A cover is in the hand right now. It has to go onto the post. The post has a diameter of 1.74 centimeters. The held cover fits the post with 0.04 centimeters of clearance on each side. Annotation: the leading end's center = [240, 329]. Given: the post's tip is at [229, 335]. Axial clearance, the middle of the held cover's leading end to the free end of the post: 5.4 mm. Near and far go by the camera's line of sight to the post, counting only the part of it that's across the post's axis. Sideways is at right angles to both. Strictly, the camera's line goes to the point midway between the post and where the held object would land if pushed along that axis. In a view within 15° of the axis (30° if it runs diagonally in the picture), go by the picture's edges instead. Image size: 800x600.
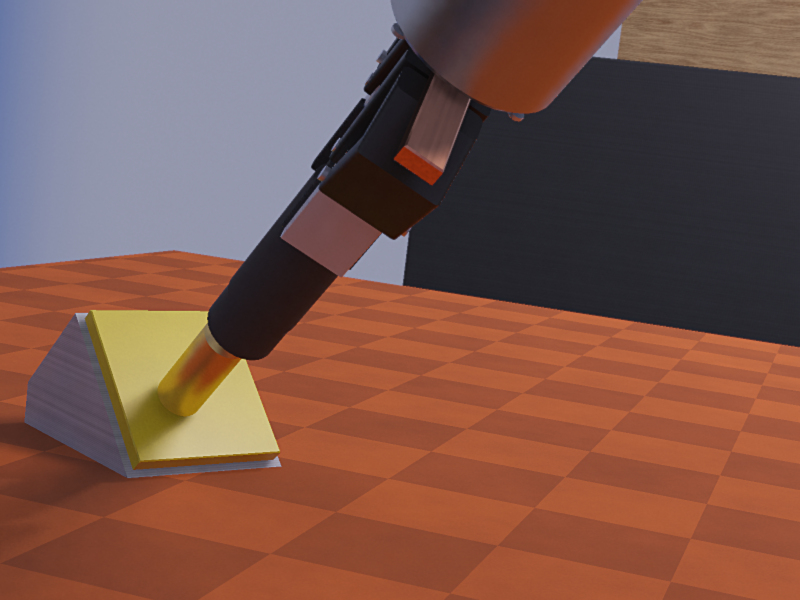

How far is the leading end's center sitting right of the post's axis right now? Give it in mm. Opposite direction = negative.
1.8
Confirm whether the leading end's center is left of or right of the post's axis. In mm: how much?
right, 1.8 mm
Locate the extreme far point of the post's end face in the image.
[237, 324]
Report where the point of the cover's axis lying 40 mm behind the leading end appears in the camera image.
[297, 261]
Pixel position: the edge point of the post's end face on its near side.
[220, 345]
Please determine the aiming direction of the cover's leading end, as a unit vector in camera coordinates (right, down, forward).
[-0.53, 0.58, 0.62]
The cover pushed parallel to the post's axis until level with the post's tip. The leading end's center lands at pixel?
[233, 338]
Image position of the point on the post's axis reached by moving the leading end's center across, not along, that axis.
[236, 326]
